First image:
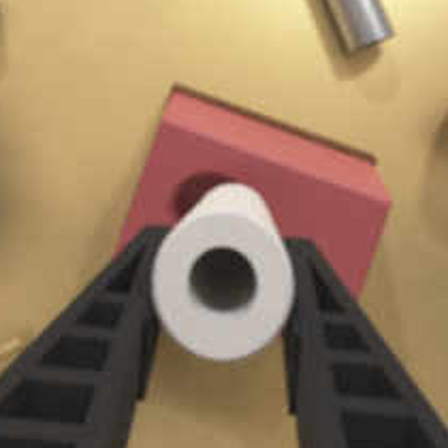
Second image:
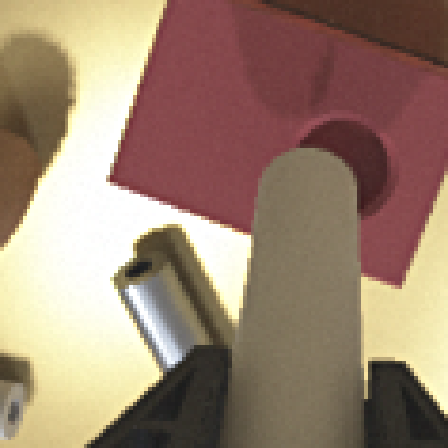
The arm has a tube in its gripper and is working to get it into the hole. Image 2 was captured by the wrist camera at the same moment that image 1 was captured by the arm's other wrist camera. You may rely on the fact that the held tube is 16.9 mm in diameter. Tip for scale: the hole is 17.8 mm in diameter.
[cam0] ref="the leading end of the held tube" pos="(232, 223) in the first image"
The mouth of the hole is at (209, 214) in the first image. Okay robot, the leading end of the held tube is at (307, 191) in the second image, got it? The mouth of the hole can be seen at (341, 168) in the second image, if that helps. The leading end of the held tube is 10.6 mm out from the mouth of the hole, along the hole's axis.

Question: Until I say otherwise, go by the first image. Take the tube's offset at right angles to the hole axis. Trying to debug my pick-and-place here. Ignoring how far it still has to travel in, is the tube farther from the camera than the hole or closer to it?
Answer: Closer

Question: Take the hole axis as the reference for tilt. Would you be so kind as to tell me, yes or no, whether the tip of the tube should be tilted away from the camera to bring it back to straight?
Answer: No

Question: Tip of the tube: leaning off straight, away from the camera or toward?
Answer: Away
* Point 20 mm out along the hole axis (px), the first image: (204, 249)
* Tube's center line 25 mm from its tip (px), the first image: (230, 234)
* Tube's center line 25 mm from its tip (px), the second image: (303, 269)
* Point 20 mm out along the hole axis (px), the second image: (342, 191)
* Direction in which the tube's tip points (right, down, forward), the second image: [0.05, -0.27, 0.96]
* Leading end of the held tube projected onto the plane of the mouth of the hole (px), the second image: (308, 179)
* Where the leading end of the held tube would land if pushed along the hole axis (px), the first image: (233, 206)

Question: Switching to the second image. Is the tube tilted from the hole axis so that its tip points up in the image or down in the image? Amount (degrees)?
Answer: 16° up
